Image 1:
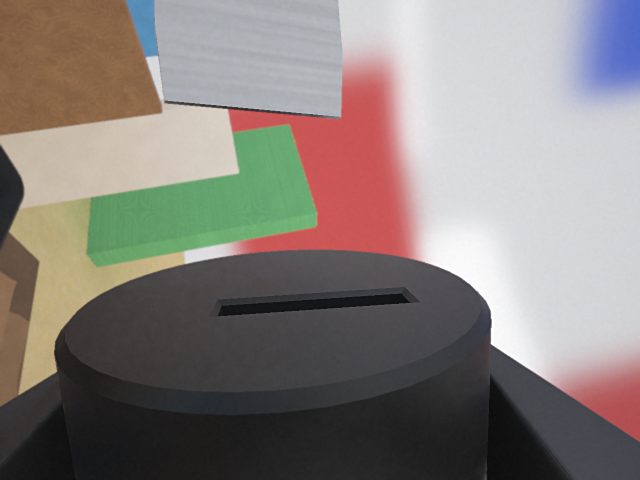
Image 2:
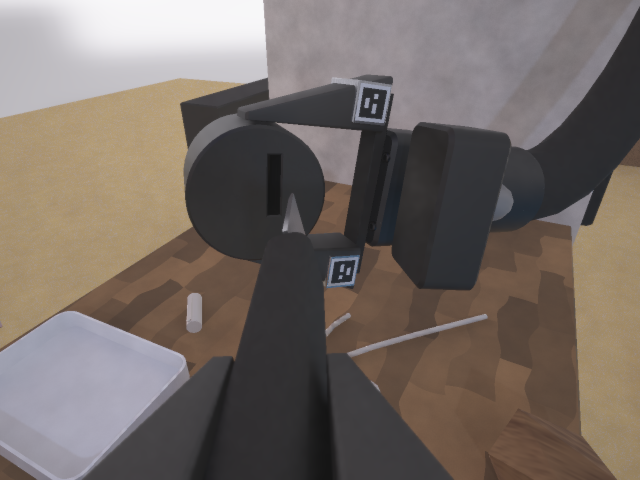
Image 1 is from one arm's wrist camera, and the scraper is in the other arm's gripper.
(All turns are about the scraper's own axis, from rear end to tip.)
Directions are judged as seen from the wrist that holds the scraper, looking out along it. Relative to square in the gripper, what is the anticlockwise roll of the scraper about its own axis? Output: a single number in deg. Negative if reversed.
13

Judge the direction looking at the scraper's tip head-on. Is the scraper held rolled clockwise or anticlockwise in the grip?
clockwise

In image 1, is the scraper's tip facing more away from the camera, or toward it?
toward

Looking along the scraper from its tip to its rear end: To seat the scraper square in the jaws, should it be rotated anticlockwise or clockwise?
anticlockwise
